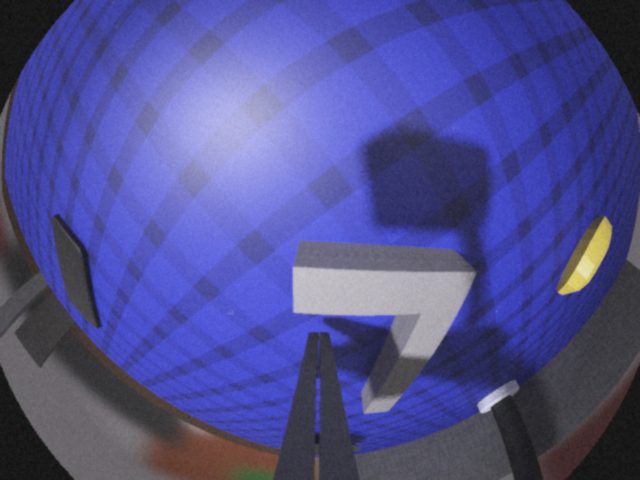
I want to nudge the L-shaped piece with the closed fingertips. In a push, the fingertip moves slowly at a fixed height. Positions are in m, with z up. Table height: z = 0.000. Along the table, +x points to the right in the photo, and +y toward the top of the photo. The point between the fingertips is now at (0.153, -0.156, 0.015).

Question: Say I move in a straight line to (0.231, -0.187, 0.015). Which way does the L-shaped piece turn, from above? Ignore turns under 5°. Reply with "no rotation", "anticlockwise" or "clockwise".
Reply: no rotation

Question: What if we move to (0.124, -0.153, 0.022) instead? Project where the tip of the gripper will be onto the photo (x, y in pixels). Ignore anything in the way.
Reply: (259, 338)
